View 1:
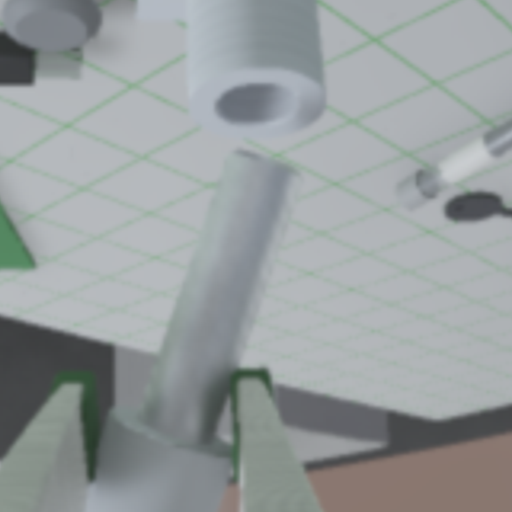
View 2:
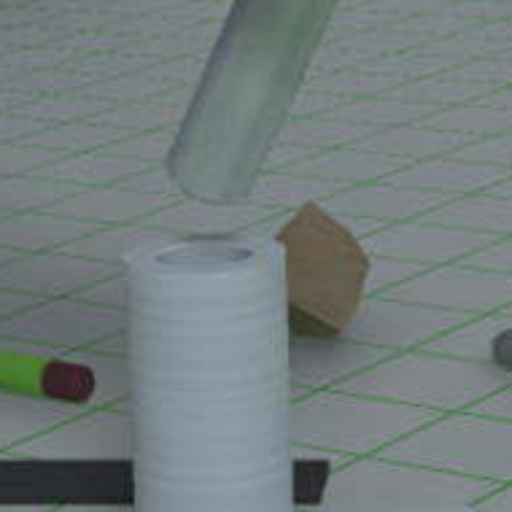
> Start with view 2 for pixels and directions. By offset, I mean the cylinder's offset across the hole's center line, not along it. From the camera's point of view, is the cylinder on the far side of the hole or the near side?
The far side
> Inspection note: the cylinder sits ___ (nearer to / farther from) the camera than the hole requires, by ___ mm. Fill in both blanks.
Farther from, 1.7 mm
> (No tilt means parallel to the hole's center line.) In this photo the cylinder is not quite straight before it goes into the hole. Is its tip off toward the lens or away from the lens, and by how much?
Away from the lens, 19°
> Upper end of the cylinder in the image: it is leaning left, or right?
right
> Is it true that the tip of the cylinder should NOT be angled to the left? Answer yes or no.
yes
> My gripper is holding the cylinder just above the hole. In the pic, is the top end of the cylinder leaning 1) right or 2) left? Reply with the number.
1
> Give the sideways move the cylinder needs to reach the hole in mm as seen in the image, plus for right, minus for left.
-0.8 mm
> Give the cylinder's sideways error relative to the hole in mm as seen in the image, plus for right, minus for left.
+0.8 mm
